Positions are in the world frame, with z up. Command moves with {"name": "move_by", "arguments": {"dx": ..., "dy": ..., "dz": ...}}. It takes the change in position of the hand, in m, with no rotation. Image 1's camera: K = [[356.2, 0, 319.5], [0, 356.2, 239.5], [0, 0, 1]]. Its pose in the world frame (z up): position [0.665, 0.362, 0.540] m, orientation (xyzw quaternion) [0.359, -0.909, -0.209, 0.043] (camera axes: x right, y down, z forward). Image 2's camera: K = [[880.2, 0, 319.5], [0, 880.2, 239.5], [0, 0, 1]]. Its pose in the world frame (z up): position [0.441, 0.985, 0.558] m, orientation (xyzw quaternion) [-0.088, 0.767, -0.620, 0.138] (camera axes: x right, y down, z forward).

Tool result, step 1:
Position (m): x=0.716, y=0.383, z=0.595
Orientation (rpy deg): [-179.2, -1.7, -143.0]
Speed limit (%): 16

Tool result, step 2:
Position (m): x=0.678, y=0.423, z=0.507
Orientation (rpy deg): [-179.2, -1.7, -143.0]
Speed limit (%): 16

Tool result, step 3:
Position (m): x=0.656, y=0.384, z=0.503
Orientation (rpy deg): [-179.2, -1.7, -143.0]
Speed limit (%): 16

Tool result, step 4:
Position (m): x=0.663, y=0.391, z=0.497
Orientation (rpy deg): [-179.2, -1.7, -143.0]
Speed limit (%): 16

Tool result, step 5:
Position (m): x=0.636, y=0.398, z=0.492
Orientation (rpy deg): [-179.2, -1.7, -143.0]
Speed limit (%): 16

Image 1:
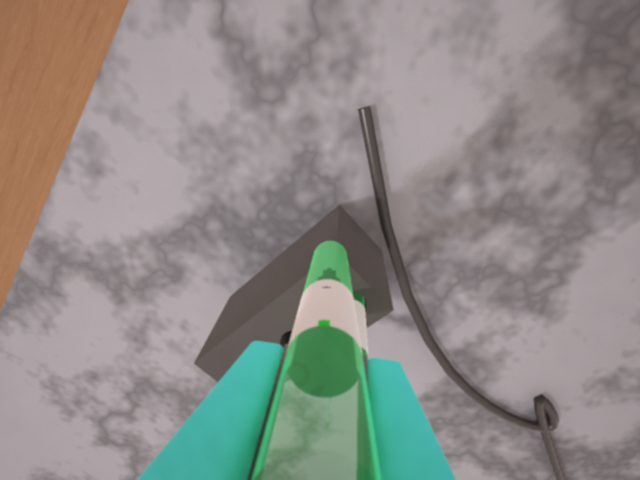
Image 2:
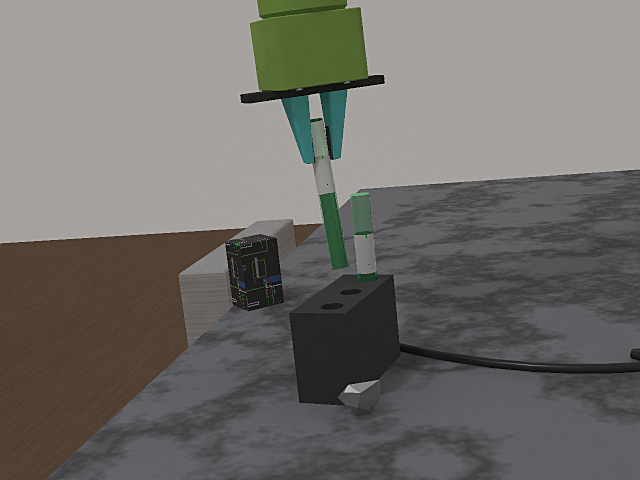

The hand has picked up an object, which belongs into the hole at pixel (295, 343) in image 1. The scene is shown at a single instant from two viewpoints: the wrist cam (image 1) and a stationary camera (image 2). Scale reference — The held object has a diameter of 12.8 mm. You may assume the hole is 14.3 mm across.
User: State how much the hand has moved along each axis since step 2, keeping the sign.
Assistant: x=-0.042, y=-0.025, z=-0.015
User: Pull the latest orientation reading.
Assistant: [-179.2, -1.7, -143.0]
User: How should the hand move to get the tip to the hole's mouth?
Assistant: {"name": "move_by", "arguments": {"dx": -0.020, "dy": 0.045, "dz": -0.005}}
